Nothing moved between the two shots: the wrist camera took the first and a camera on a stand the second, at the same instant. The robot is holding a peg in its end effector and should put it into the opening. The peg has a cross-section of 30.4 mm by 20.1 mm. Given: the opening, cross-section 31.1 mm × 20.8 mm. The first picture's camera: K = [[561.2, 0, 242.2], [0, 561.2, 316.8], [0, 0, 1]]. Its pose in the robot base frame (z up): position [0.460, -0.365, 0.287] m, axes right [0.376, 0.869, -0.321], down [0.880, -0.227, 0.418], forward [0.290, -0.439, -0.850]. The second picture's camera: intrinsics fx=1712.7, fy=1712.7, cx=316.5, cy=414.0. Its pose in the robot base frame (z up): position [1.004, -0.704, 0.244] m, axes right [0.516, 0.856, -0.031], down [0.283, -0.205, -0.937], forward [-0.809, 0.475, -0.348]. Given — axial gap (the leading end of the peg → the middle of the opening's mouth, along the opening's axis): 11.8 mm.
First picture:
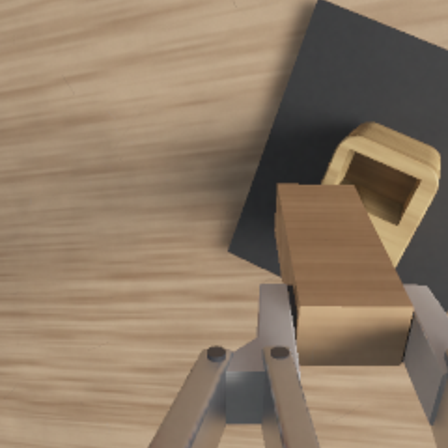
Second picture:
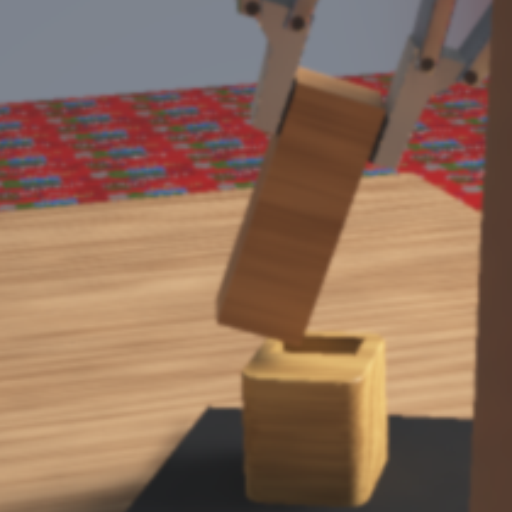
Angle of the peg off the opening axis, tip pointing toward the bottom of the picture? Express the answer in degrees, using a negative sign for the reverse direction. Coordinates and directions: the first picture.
-8
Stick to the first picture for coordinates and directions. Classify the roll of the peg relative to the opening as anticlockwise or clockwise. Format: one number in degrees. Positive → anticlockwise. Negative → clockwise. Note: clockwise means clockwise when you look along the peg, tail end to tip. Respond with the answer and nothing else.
+17
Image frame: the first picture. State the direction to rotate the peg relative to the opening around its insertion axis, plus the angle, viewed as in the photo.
clockwise, 17°
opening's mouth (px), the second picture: [318, 344]
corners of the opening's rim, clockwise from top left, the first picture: [349, 148], [421, 180], [397, 226], [329, 195]
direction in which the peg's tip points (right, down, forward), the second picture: [-0.32, 0.85, 0.41]
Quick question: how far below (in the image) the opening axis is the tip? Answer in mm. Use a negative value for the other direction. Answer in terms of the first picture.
+7.3
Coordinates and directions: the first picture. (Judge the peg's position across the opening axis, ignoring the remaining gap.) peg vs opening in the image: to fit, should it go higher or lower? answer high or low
high
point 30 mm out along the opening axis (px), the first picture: [363, 206]
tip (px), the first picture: [313, 208]
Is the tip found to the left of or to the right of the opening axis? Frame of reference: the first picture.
left
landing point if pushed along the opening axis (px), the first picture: [319, 201]
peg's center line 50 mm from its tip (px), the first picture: [331, 268]
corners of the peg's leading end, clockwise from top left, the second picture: [215, 300], [296, 323], [300, 346], [216, 323]
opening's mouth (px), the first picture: [374, 188]
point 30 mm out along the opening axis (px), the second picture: [315, 263]
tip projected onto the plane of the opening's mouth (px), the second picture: [258, 355]
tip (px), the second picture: [257, 323]
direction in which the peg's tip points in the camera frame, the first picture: [-0.02, -0.56, 0.83]
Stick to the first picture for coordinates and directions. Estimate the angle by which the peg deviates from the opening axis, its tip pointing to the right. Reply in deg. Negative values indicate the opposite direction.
-19
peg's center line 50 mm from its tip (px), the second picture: [302, 194]
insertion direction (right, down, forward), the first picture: [0.32, -0.42, 0.85]
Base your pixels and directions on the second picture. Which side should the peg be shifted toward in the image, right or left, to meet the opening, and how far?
Right, 21.3 mm
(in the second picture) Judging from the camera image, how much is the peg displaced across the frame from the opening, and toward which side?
21.3 mm toward the left
